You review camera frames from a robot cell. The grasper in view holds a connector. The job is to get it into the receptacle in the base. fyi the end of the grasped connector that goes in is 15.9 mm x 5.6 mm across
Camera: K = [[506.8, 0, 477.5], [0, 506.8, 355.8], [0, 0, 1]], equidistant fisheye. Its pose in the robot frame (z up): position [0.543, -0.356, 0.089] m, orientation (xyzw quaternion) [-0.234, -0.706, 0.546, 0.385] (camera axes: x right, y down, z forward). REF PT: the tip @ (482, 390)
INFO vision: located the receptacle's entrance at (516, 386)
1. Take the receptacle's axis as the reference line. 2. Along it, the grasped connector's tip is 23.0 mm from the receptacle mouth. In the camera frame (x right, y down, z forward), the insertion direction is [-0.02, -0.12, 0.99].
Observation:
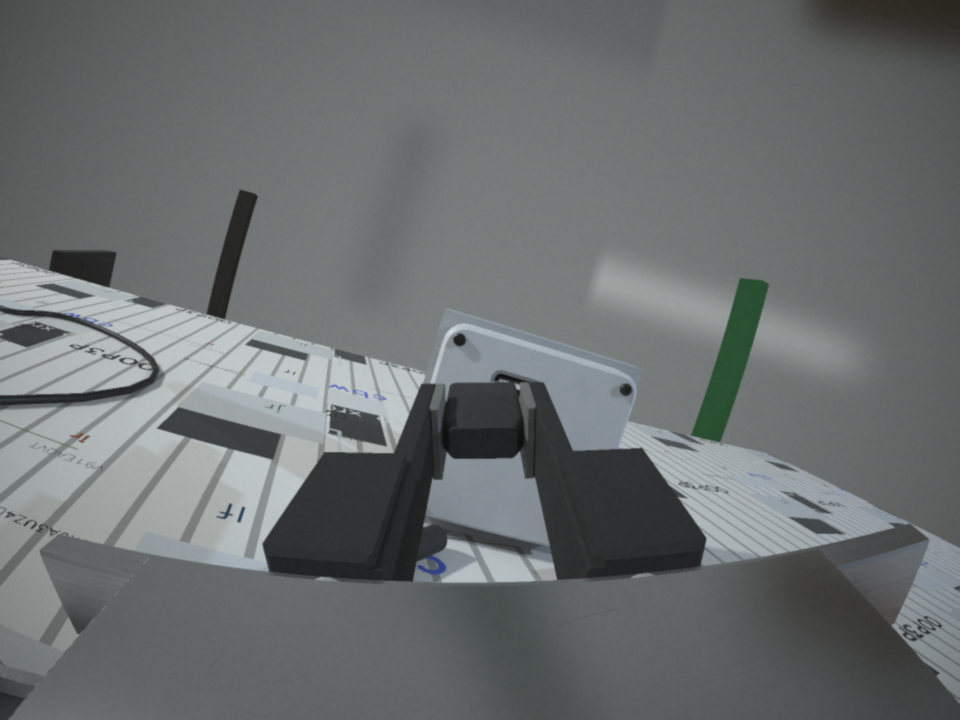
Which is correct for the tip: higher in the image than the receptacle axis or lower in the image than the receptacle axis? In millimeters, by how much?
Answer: Higher, 3.1 mm
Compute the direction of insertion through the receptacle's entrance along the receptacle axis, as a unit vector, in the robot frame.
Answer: [-0.77, -0.64, 0.00]
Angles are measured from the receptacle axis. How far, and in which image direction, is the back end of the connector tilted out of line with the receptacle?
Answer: 1.7° to the left
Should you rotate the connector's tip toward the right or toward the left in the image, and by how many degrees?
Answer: Toward the left, 1.7°
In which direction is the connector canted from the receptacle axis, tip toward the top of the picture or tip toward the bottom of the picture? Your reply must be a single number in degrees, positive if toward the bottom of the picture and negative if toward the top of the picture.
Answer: -6.5
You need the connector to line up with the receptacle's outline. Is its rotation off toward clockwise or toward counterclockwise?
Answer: It's off toward counterclockwise.
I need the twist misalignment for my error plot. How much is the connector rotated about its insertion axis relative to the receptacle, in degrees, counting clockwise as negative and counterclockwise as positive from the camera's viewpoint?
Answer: 17.7°
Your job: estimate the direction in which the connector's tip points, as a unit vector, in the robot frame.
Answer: [-0.76, -0.64, 0.12]
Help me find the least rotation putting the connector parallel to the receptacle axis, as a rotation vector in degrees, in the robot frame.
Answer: [4, -5, 0]
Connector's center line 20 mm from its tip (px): (482, 413)
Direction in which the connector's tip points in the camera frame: [0.00, -0.23, 0.97]
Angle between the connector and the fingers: 0.0 degrees
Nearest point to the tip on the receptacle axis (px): (524, 400)
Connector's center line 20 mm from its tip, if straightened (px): (485, 404)
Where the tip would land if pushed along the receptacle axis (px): (480, 378)
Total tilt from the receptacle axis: 6.7 degrees
